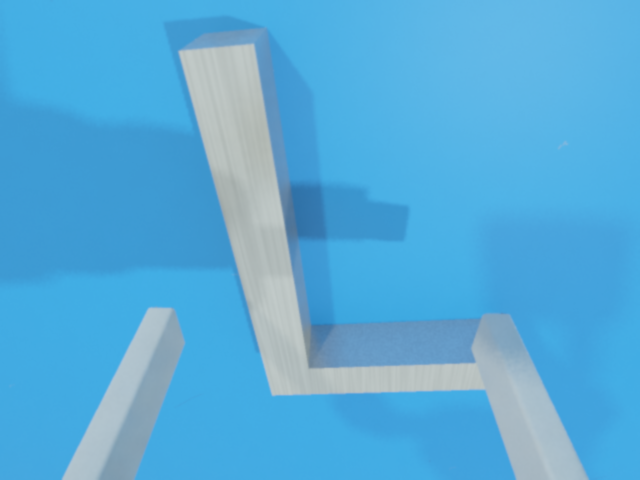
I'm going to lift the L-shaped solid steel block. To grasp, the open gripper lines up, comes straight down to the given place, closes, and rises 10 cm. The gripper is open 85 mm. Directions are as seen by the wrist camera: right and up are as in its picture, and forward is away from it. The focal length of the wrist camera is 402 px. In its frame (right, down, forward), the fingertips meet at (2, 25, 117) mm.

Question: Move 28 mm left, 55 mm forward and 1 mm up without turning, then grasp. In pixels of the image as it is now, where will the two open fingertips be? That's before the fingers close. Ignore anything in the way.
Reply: (160, 294) and (358, 297)

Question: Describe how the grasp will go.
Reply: It's held firmly, and lifts cleanly.

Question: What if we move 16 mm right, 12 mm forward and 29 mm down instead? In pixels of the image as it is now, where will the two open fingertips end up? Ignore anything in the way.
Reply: (245, 405) and (511, 410)
